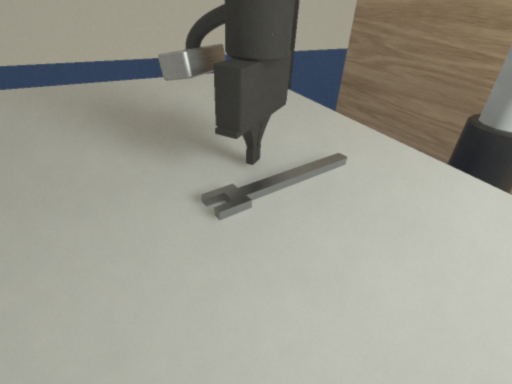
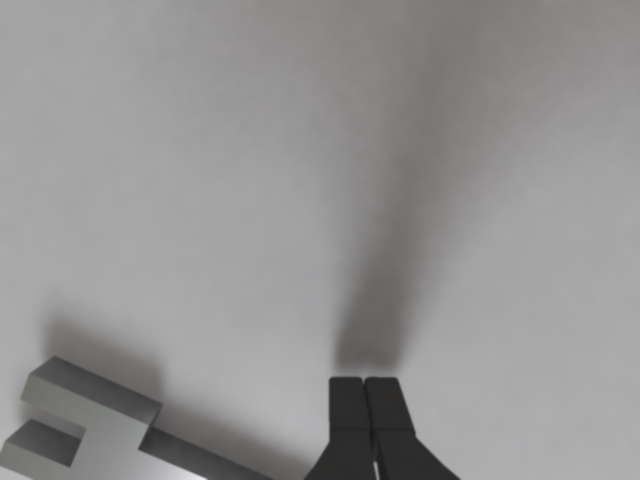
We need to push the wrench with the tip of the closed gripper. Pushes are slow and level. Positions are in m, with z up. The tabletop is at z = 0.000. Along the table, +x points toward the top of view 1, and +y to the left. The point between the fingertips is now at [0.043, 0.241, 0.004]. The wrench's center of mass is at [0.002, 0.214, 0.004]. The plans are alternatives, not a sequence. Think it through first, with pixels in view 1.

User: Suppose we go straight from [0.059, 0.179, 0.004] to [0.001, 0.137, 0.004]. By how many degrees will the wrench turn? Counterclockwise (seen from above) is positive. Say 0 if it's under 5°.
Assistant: Center of mass: [279, 181]
Path: [306, 155] to [357, 184]
Looking along the push, its line passes 0.062 m left of the center of mass.
Pushing on the left turns it clockwise.
Answer: -32

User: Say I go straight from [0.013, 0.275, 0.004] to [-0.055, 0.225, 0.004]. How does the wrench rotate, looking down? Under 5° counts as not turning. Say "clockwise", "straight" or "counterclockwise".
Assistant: Center of mass: [279, 181]
Path: [219, 173] to [271, 217]
Looking along the push, its line passes 0.043 m right of the center of mass.
Pushing on the right turns it counterclockwise.
Answer: counterclockwise

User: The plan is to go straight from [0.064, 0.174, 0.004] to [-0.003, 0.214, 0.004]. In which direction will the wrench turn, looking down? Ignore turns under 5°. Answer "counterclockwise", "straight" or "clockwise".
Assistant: Center of mass: [279, 181]
Path: [310, 154] to [280, 184]
Looking along the push, its line passes 0.003 m left of the center of mass.
The fingertip meets that side 66° from head-on, so it slides along it, and the force ends up left of the center of mass.
That turns it clockwise.
Answer: clockwise

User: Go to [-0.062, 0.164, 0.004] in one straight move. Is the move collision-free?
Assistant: Path of the gripper's tip: [253, 161] to [345, 225]
Height above the table: 0.004 m to 0.004 m
After 0.034 m, a finger hits the wrench at [273, 175].
Answer: No

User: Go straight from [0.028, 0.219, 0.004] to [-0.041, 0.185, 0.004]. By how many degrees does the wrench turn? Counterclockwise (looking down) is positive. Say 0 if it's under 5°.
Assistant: Center of mass: [279, 181]
Path: [273, 168] to [316, 208]
Looking along the push, its line passes 0.007 m left of the center of mass.
Pushing on the left turns it clockwise.
Answer: -39
